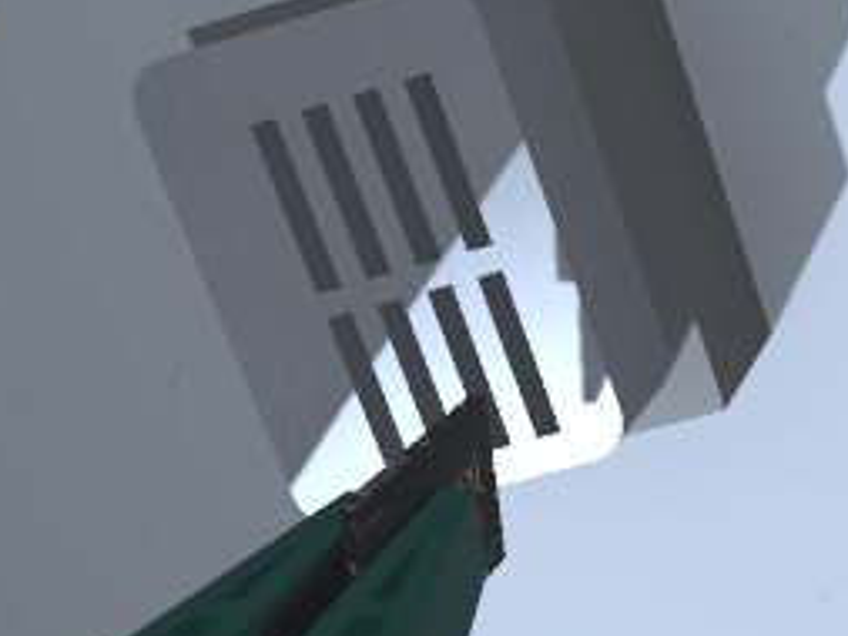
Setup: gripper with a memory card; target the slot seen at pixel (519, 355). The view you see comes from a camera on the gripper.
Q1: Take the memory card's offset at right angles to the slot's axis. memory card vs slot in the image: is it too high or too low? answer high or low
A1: low

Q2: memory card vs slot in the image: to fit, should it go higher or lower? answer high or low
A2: high

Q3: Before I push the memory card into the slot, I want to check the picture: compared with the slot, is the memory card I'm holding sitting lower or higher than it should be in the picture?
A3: lower

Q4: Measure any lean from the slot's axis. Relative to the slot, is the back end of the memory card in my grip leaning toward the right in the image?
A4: No

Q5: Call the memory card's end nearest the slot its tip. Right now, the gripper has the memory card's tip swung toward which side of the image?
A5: Right

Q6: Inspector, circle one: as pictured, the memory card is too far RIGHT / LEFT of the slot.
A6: Right

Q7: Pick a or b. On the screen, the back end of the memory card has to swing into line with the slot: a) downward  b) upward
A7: b

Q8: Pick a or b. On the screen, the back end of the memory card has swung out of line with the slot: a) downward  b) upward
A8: a

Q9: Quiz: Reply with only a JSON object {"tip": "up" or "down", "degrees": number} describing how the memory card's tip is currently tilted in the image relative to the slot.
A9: {"tip": "up", "degrees": 4.5}

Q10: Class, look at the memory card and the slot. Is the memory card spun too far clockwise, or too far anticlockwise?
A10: clockwise
